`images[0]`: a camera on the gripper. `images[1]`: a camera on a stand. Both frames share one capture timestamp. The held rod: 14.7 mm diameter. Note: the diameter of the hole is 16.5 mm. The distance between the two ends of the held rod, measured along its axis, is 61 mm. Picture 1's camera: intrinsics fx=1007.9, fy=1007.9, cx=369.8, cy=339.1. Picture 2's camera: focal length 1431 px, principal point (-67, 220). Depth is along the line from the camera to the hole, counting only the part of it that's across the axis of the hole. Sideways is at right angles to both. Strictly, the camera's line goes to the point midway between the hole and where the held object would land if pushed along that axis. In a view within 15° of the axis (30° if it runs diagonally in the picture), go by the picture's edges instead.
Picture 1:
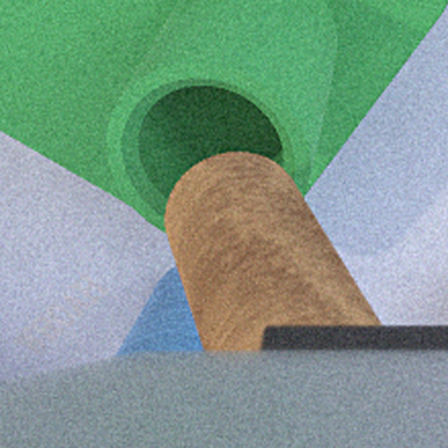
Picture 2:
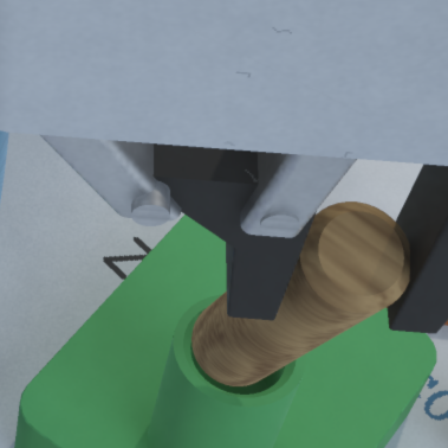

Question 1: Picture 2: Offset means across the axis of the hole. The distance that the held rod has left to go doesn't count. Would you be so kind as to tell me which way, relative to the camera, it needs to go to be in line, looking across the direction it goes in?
Away from the camera
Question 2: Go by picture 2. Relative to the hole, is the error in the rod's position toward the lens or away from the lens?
Toward the lens
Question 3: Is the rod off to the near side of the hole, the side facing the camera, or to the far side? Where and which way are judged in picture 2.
near
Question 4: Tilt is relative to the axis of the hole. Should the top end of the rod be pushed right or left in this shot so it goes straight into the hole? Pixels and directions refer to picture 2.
Left.
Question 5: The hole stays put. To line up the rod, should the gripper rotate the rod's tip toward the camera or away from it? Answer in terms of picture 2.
Rotate the tip 19° toward the camera.
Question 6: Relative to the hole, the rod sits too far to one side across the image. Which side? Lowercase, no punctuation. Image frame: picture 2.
left
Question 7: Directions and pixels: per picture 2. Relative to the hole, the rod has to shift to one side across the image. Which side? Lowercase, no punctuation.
right
